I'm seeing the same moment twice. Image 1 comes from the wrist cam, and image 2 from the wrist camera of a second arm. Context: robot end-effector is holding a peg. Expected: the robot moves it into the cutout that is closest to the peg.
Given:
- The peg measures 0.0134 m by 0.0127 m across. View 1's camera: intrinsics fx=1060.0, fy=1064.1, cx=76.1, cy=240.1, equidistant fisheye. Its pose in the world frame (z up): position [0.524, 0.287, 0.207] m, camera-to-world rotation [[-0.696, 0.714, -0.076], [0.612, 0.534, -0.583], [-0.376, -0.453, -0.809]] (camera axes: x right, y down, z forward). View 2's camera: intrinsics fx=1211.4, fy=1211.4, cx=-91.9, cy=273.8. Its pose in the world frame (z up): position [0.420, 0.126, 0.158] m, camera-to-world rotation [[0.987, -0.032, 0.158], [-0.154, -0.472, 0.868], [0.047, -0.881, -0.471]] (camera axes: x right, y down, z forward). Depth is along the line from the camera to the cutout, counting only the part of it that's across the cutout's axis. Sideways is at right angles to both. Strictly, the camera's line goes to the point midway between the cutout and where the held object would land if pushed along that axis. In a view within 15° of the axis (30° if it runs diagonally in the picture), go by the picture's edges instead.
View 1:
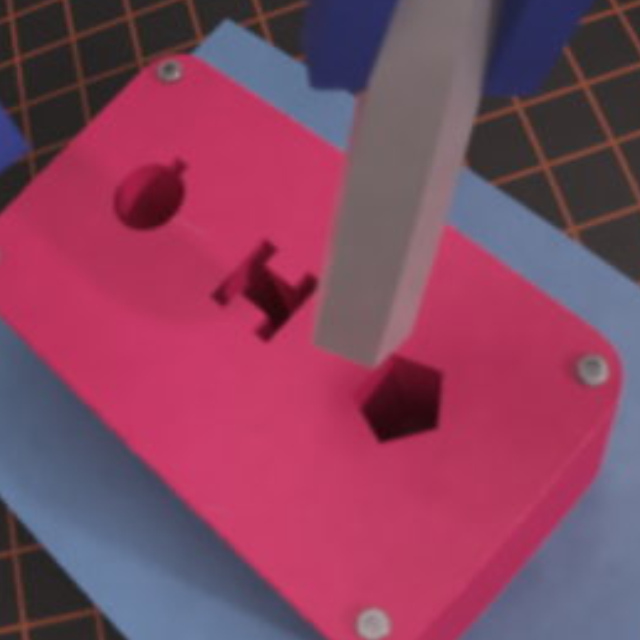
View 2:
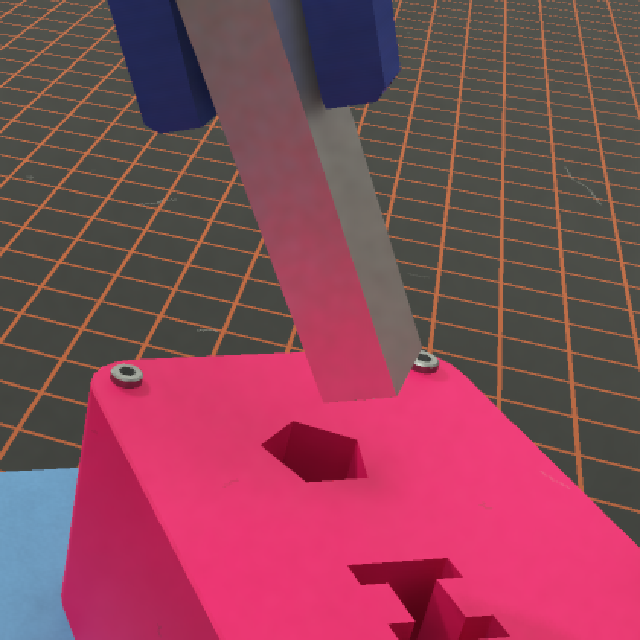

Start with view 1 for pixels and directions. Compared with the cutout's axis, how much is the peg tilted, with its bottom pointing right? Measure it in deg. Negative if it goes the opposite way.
-24
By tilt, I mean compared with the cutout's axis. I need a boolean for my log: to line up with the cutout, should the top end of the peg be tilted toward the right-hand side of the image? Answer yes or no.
no
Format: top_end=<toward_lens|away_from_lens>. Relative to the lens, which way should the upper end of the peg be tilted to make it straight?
top_end=toward_lens
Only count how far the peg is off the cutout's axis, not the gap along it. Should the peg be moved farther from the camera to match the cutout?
No
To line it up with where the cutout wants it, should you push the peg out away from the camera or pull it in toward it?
Pull in
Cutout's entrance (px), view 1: [400, 398]
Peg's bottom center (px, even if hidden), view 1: [356, 331]
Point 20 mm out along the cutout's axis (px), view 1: [383, 345]
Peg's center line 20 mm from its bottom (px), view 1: [386, 213]
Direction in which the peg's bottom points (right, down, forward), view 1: [0.00, 0.74, 0.68]
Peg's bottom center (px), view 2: [364, 371]
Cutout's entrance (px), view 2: [316, 452]
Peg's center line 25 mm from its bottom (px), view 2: [308, 207]
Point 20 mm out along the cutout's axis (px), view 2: [350, 320]
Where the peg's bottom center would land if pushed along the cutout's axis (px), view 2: [335, 478]
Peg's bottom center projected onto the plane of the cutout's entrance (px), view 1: [372, 374]
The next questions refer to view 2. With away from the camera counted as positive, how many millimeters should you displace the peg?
4.6 mm
